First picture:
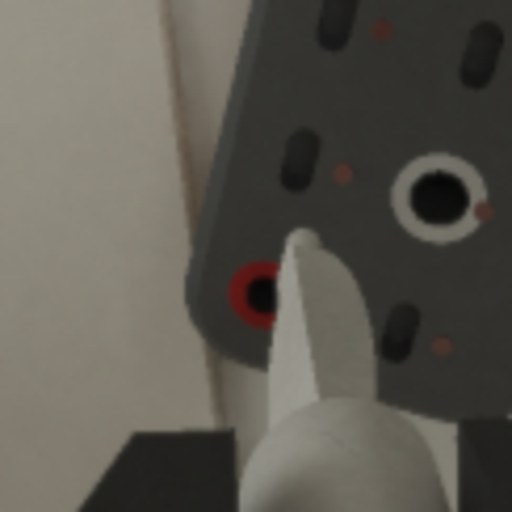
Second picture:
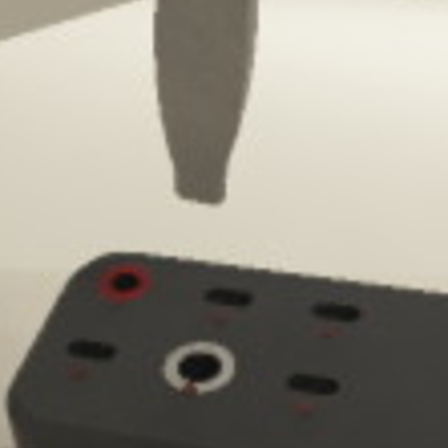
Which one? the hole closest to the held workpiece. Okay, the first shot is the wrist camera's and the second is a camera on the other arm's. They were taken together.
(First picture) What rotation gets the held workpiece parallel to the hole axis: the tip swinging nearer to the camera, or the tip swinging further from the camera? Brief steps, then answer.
Tip at (298, 263)
30 mm back along its center line: (320, 388)
If it were straight, that would be at (250, 426)
The difference has a component of 53.6 px nearer to the camera
At about 11.99 px/mm, that's 53.6 / 11.99 = 4.5 mm
Its rear end leans asin(4.5 / 30) = 9° that way, so its tip points further from the camera
Answer: Nearer
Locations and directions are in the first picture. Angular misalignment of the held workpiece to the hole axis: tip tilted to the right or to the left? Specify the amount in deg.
Left, 8°
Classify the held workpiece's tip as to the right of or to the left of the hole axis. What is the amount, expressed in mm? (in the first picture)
Right, 2.7 mm
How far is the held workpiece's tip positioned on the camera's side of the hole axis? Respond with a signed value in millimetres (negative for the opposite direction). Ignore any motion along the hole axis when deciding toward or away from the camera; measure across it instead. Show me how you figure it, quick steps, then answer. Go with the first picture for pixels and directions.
The first picture: tip at (298, 263), hole at (300, 160)
The second picture: tip at (199, 194), hole at (228, 297)
Let g be the gap along the axis, d the offset away from the first picture's camera, and s the offset to the right in the first picture
s ≈ 2.7 mm
In the first picture it looks 8.7 mm out along the axis: 0.37 g + 0.93 d - 0.02 s = 8.7
In the second picture it looks 13.2 mm out along the axis: 0.76 g + 0.23 d - 0.61 s = 13.2
Solving: g = 19.0 mm, d = 1.9 mm
Answer: -1.9
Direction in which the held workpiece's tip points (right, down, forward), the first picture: [0.00, -0.25, 0.97]
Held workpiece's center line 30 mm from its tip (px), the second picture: (207, 9)
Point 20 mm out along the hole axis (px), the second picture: (219, 178)
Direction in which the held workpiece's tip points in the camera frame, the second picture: [-0.03, 0.66, 0.75]
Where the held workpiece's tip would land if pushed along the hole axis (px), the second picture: (209, 308)
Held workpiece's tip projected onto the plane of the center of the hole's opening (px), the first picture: (321, 185)
